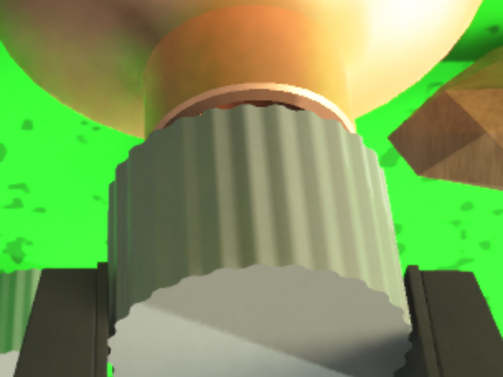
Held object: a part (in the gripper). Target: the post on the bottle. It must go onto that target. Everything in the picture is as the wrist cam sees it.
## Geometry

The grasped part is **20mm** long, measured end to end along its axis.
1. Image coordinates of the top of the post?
(251, 159)

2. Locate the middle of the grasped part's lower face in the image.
(245, 198)

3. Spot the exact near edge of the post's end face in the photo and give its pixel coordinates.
(245, 89)

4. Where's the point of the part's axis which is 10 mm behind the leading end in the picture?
(251, 273)

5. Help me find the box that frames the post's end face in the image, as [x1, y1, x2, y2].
[149, 89, 353, 222]

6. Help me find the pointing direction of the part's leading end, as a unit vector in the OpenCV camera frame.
[0.00, -0.77, 0.63]

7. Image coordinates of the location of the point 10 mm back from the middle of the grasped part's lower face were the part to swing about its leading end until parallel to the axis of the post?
(251, 273)

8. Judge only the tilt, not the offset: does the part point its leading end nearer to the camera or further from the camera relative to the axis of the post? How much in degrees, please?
0°
